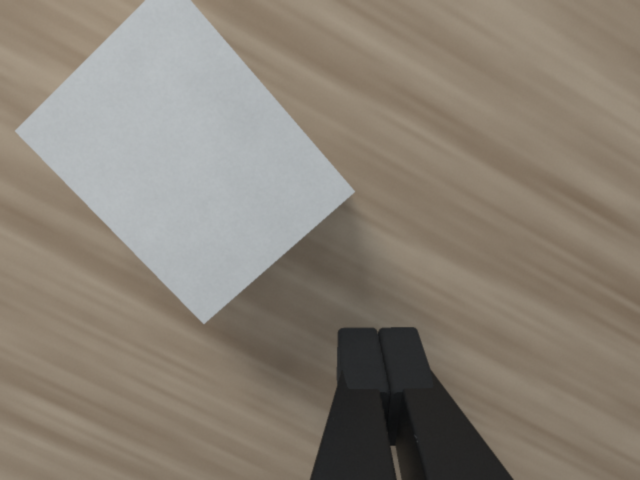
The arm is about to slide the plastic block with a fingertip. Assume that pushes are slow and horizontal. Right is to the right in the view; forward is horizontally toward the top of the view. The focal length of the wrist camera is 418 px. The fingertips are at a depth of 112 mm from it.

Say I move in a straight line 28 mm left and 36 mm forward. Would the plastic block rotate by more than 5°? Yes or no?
No
